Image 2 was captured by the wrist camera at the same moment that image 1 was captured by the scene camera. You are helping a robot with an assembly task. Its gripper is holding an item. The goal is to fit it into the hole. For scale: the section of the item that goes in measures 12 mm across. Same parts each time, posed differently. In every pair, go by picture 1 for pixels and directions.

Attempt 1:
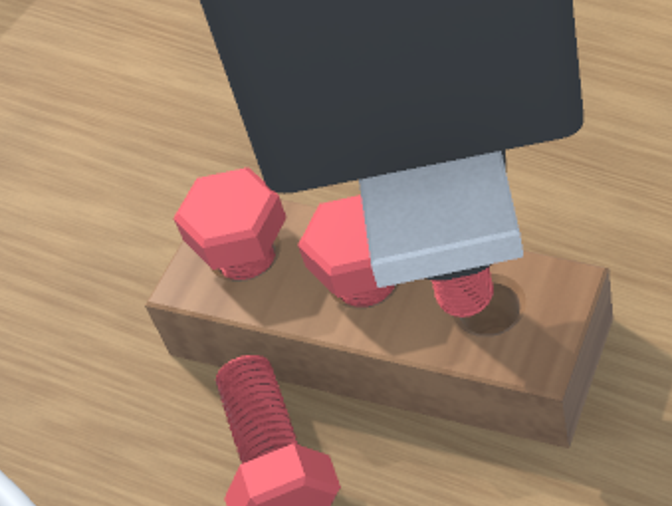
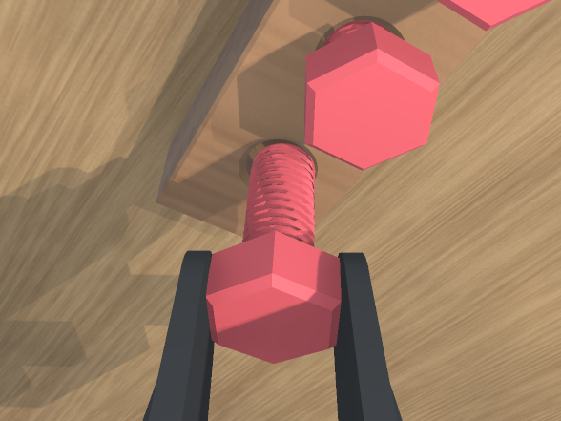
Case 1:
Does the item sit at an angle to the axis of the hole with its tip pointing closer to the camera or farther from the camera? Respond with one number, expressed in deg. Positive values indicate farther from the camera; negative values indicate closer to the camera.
1.8
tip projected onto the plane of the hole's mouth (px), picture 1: [467, 305]
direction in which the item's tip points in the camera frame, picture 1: [0.01, 0.62, 0.78]
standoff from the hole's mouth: 4.3 mm

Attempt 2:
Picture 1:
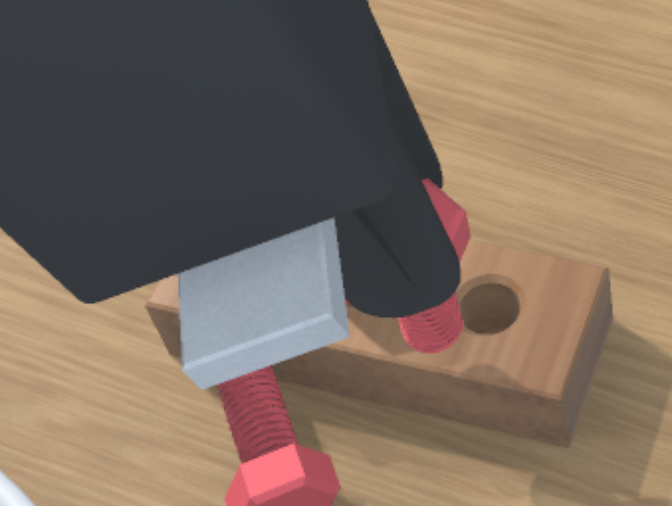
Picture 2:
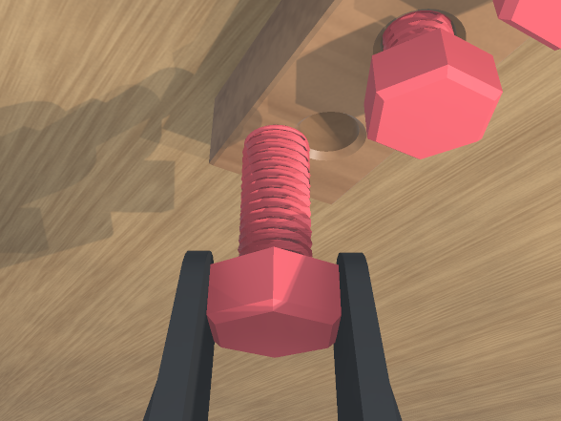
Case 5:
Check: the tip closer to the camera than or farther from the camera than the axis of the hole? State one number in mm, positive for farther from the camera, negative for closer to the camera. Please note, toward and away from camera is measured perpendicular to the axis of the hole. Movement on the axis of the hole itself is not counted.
-10.4
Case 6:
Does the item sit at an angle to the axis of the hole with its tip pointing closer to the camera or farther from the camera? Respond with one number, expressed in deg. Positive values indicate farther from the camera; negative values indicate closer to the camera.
0.0
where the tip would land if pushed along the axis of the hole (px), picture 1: [440, 360]
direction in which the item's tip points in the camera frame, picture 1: [0.02, 0.65, 0.76]
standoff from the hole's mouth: 11.6 mm
